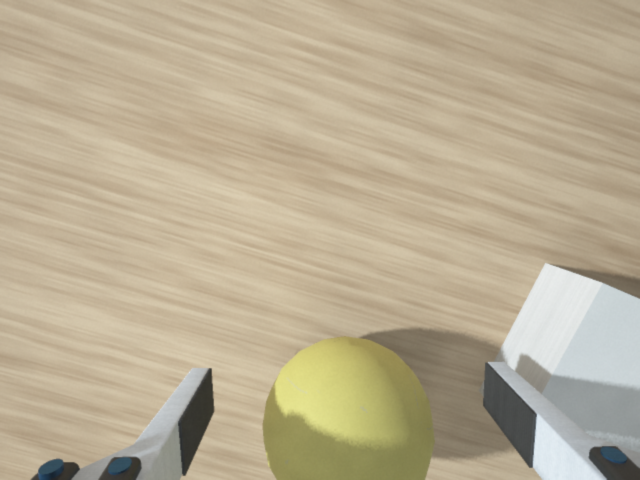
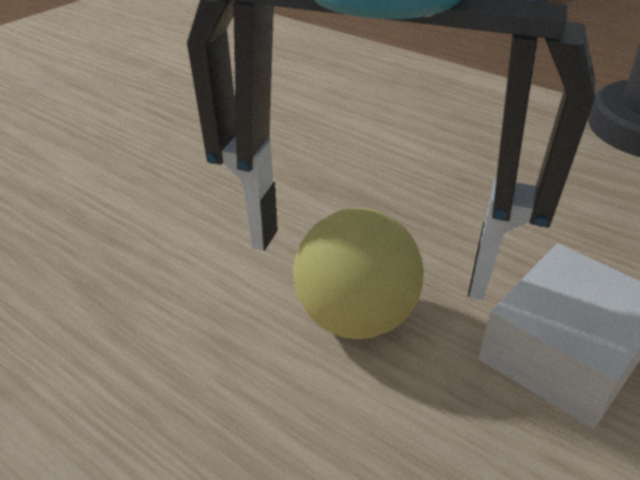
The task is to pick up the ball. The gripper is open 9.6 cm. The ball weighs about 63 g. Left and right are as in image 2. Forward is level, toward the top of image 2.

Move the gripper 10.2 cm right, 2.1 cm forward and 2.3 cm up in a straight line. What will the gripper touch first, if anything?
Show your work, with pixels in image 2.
Path of the gripper's tip: (366, 261) to (581, 195)
Height above the table: 2.6 cm to 4.9 cm
After 1.3 cm, a finger hits the block at (513, 288).
Answer: The block
